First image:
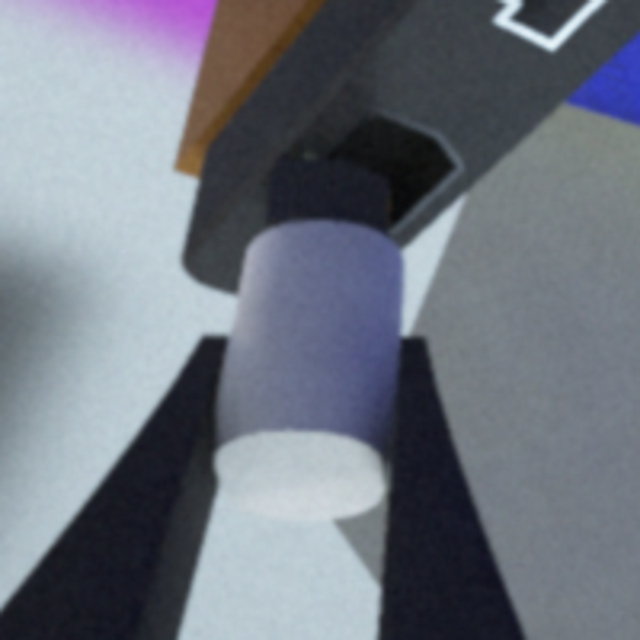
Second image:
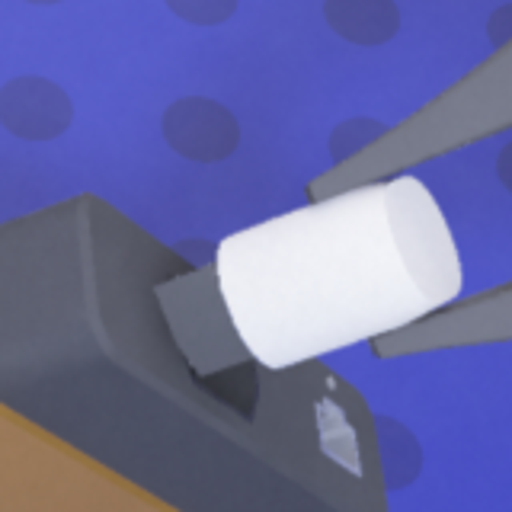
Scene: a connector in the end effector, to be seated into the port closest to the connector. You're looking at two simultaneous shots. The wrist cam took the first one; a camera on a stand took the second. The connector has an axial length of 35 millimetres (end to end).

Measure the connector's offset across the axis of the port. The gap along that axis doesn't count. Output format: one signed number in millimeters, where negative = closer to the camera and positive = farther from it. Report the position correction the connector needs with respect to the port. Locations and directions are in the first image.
-5
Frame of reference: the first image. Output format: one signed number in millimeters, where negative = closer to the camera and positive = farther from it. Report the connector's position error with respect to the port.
5
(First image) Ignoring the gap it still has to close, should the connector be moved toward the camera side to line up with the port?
Yes
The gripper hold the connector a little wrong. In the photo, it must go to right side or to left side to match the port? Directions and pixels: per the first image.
Right side
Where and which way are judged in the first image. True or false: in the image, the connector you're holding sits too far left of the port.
True
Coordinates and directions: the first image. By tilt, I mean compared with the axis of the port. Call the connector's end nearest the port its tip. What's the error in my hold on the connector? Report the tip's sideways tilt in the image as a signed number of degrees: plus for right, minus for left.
2°
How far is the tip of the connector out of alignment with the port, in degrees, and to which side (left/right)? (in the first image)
2 degrees, right
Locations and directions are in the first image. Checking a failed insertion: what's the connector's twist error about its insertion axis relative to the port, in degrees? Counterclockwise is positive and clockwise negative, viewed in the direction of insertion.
32°
